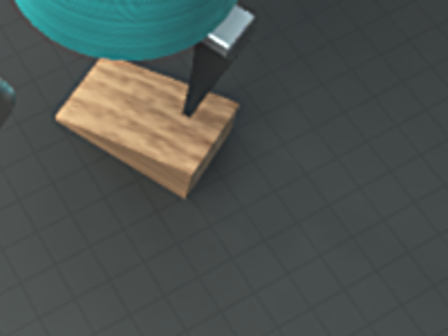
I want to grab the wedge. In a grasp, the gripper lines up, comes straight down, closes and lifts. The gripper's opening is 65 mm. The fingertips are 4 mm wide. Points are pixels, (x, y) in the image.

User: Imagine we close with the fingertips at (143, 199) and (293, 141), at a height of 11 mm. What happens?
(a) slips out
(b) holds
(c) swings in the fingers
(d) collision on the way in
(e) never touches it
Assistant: a
